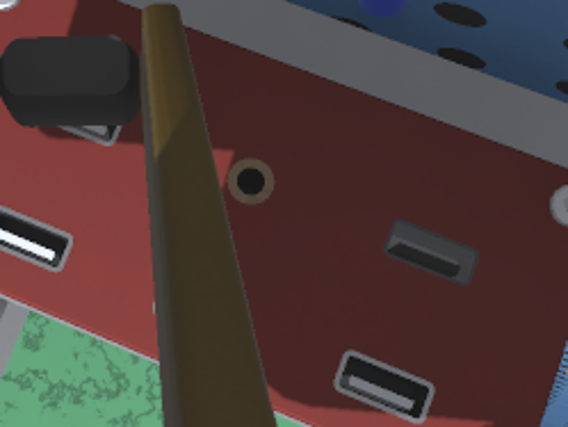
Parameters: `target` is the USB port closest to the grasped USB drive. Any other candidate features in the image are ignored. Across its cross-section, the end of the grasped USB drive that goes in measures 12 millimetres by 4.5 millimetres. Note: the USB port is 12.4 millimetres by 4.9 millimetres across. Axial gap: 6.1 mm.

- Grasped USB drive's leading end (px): (79, 112)
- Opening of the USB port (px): (79, 114)
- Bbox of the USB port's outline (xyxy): [38, 86, 121, 142]
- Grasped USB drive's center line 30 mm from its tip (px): (66, 67)
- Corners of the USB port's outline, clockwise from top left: (50, 86), (121, 114), (109, 142), (38, 114)
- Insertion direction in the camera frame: [0.09, 0.25, 0.97]
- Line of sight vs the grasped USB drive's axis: 11.6°
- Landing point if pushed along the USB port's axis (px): (82, 120)
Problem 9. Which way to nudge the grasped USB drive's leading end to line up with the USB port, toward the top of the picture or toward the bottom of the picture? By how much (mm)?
Up, 1 mm
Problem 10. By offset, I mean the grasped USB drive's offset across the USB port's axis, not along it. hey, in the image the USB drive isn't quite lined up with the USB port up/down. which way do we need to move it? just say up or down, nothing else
up
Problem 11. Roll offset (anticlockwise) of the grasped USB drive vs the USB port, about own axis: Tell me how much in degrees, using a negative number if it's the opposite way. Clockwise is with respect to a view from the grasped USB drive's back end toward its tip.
+23.3
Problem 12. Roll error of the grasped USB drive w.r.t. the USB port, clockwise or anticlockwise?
Anticlockwise
